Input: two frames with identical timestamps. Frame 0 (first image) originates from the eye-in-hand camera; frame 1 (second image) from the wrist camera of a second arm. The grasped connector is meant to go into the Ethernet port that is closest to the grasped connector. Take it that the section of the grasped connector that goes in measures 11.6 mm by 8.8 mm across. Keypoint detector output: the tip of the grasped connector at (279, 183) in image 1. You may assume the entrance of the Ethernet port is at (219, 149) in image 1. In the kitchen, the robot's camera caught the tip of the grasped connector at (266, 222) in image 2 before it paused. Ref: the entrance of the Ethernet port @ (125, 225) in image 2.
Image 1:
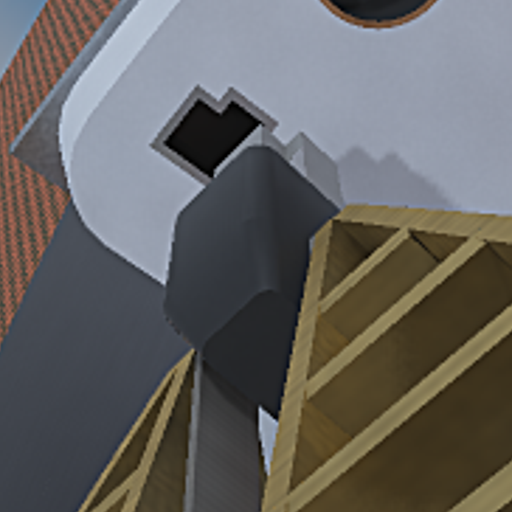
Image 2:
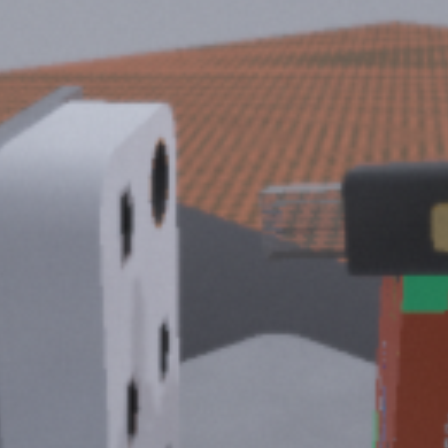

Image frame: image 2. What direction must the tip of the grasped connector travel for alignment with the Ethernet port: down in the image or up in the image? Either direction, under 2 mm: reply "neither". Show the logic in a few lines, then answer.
Leading end at (266, 222), Ethernet port at (125, 225)
Gap along the axis ≈ 24.4 mm
Pushed straight in, it lands at (129, 218)
Its miss has a component of 7.0 px up in the image
Scale that way ≈ 5.65 px/mm
Offset = 7.0 / 5.65 = 1.2 mm
So: neither
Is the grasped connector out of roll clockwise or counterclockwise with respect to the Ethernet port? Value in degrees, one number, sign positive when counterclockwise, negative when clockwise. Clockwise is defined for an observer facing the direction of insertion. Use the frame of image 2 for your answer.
-4
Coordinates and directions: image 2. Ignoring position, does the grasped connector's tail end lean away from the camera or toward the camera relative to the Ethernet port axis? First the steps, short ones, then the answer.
If it were straight, the grasped connector would be seen about 84° from end-on
It's seen about 72° from end-on
Its tail end leans 84 - 72 = 12° toward the camera, so its leading end points away from the camera
So: Toward
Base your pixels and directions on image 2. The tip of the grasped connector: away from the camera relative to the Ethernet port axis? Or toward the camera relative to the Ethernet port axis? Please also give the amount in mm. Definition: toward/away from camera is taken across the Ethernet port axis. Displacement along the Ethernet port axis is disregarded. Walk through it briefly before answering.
Image 2: leading end at (266, 222), Ethernet port at (125, 225)
Image 1: leading end at (279, 183), Ethernet port at (219, 149)
Let g be the gap along the axis, d the offset away from image 2's camera, and s the offset downward in image 2
s ≈ -1.2 mm
In image 2 it looks 24.5 mm out along the axis: 0.97 g + 0.23 d = 24.5
In image 1 it looks 2.9 mm across the axis (right is positive): 1.0 d + 0.01 s = 2.9
Solving: g = 24.6 mm, d = 2.9 mm
So: Away, 2.9 mm
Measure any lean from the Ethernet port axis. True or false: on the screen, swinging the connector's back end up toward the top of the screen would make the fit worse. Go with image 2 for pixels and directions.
True
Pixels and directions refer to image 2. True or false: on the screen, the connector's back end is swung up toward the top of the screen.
True
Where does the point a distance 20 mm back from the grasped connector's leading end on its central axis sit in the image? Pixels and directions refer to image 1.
(283, 264)
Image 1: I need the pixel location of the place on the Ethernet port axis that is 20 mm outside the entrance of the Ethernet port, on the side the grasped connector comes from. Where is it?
(253, 197)
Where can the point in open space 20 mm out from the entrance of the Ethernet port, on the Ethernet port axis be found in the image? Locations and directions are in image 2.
(238, 228)
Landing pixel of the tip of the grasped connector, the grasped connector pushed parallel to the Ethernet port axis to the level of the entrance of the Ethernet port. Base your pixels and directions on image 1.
(233, 126)
